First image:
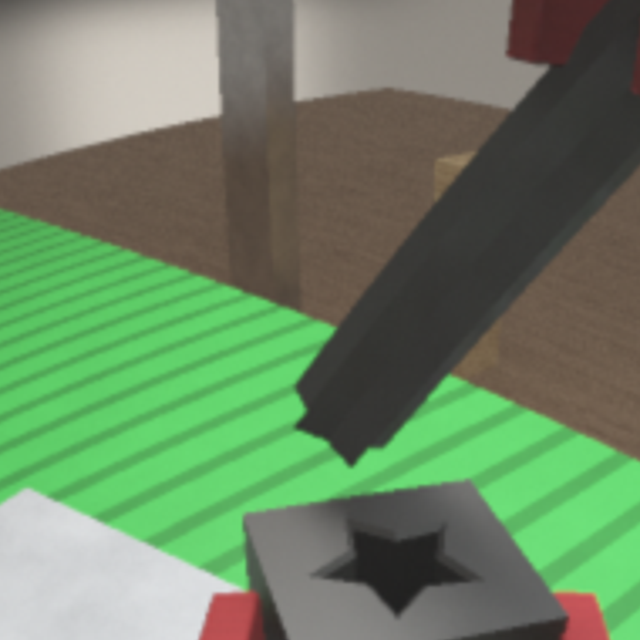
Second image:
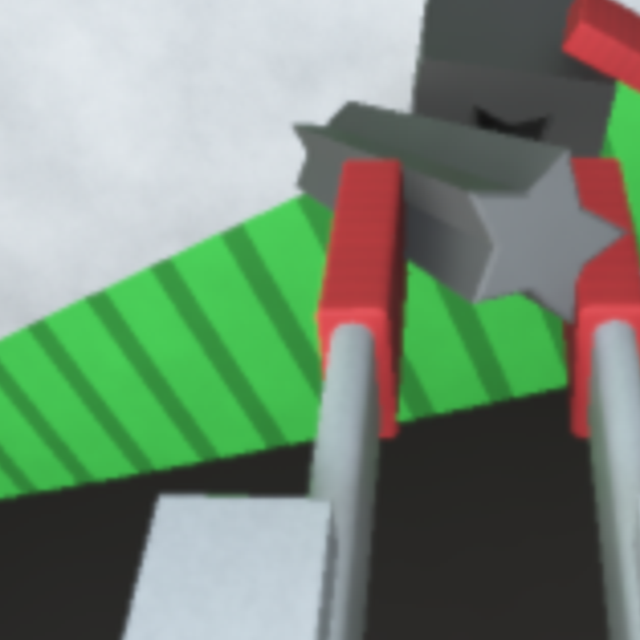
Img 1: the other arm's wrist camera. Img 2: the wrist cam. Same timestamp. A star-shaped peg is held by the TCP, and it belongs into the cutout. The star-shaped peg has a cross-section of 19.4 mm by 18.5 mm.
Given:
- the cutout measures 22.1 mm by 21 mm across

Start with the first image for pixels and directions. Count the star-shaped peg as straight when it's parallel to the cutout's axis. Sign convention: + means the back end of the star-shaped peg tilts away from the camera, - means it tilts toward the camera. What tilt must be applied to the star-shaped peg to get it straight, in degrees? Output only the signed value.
+7
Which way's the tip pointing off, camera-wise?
Away from the camera.
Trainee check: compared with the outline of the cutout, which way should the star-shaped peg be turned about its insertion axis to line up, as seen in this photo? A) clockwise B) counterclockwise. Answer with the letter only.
A
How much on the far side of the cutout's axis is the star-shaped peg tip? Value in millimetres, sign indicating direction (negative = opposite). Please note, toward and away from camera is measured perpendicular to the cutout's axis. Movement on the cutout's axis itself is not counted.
31.2
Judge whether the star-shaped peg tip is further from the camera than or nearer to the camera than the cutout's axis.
further
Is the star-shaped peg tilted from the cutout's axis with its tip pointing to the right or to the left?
left
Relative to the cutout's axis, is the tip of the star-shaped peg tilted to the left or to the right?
left
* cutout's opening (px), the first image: [396, 560]
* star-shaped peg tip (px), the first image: [333, 427]
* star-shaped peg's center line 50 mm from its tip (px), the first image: [517, 206]
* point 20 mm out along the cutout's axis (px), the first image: [401, 442]
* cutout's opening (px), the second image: [504, 156]
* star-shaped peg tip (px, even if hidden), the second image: [334, 151]
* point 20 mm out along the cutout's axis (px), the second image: [505, 216]
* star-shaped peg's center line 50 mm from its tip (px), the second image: [405, 181]
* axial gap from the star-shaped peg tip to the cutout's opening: 5.1 mm
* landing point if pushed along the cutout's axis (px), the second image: [337, 137]
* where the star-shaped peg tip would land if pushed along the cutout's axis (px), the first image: [333, 452]
